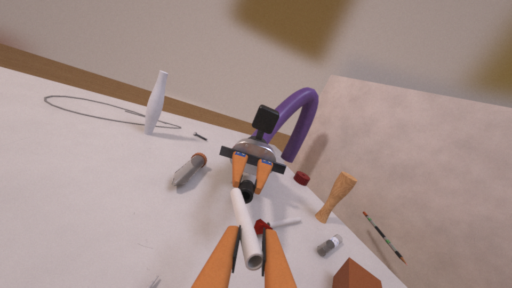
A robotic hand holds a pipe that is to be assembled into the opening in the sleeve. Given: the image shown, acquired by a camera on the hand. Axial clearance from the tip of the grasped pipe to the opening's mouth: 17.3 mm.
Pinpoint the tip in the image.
(235, 192)
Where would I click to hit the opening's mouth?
(244, 196)
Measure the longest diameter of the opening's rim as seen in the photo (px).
11
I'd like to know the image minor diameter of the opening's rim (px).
10
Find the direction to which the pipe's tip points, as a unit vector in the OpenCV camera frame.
[-0.23, -0.14, 0.96]
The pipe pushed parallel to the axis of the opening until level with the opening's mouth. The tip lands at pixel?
(238, 184)
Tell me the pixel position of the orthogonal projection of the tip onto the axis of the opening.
(242, 205)
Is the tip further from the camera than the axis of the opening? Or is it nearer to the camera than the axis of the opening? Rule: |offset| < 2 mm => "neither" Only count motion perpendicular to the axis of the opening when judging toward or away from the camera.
Nearer
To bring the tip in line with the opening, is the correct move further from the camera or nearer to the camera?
Further
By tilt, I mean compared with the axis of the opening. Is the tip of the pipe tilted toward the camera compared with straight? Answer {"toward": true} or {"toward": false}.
{"toward": false}
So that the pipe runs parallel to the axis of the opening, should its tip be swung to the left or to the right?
Right
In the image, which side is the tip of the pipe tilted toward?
Left
